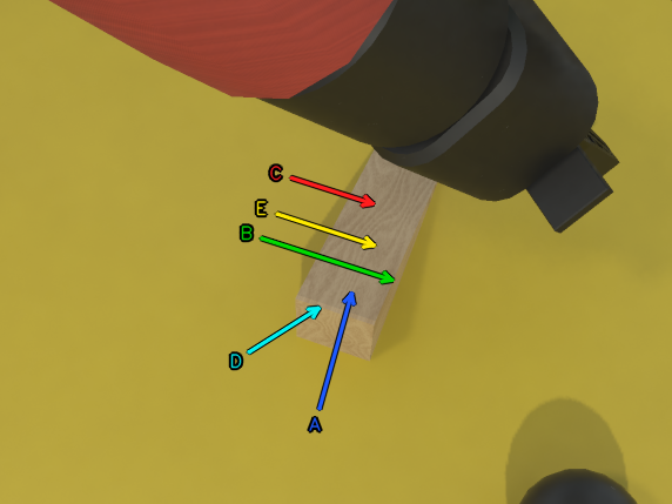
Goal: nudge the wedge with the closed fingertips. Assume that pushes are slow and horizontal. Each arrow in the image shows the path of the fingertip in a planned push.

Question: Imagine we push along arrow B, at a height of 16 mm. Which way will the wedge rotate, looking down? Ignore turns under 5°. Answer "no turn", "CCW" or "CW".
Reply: CCW
